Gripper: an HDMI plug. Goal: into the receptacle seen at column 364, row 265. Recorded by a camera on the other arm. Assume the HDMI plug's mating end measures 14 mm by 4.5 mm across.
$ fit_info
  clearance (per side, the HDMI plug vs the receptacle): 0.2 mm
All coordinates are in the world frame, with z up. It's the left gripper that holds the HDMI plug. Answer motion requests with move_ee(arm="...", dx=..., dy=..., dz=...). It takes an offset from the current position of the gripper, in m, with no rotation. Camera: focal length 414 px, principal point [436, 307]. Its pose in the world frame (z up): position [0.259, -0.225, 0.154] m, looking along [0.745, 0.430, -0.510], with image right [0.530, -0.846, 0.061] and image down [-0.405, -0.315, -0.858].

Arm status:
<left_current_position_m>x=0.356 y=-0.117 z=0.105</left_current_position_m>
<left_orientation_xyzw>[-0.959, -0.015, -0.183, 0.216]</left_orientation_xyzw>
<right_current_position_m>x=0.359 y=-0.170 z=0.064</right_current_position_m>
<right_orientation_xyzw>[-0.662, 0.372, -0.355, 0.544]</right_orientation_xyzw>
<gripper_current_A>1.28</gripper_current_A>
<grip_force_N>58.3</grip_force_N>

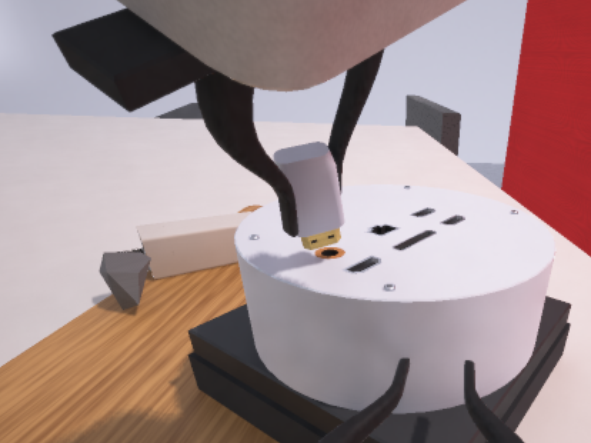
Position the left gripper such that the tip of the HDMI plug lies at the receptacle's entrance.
move_ee(arm="left", dx=0.006, dy=-0.015, dz=-0.007)
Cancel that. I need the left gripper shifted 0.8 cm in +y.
move_ee(arm="left", dx=0.000, dy=0.008, dz=0.000)
